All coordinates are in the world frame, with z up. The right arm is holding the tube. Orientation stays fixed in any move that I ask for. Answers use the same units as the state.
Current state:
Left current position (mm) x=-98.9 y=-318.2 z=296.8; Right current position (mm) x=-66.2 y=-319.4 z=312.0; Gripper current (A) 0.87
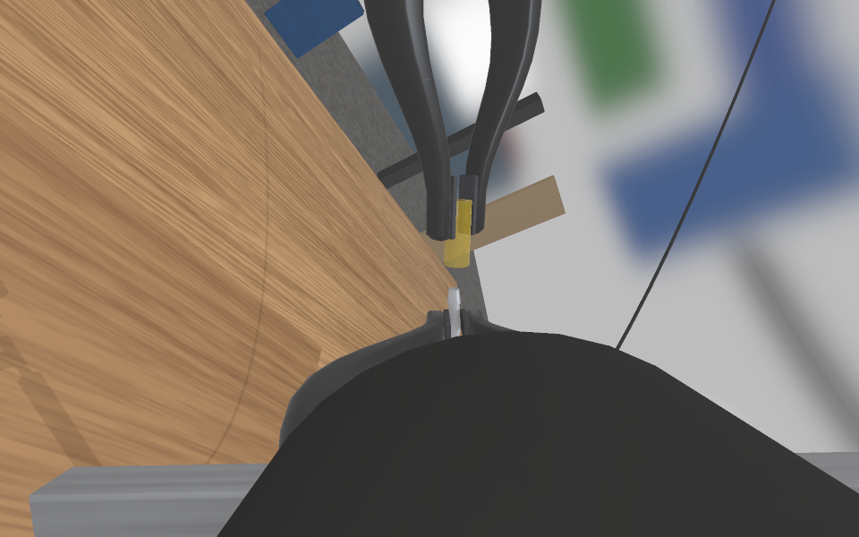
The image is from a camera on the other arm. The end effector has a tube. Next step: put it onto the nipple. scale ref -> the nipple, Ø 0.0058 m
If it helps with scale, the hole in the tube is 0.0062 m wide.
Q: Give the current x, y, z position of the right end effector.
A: x=-66.2 y=-319.4 z=312.0

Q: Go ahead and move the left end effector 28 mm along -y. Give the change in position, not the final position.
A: x=0.0 y=-28.0 z=0.0
